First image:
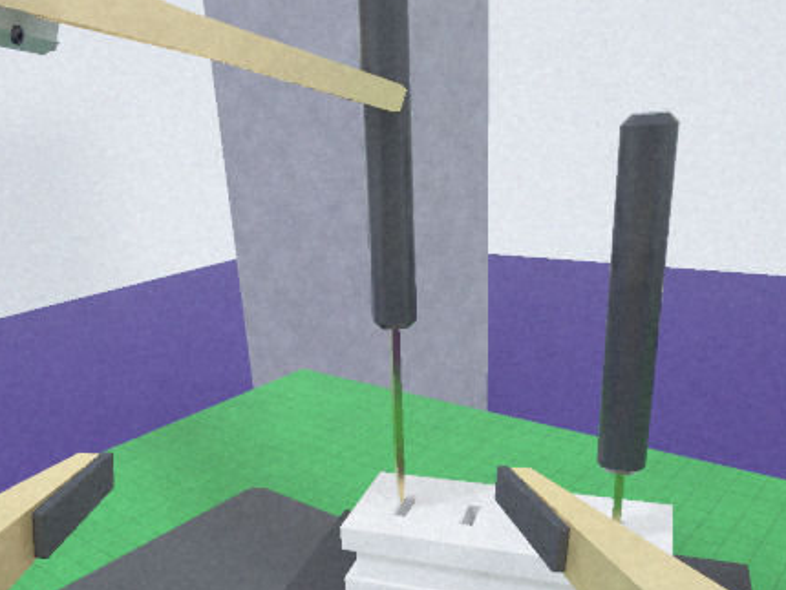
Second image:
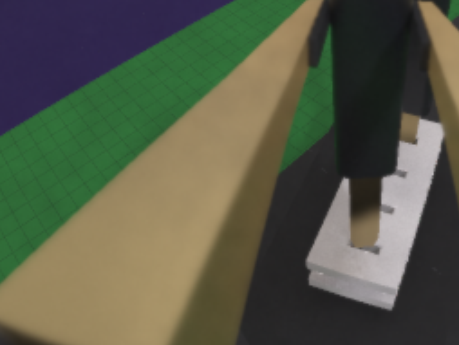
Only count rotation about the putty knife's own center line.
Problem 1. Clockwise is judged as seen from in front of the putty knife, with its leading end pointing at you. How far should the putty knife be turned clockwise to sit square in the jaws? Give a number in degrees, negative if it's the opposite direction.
-6.5
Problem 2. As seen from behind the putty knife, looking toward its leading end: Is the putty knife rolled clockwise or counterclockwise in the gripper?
counterclockwise
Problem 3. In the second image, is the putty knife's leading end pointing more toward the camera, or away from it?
away
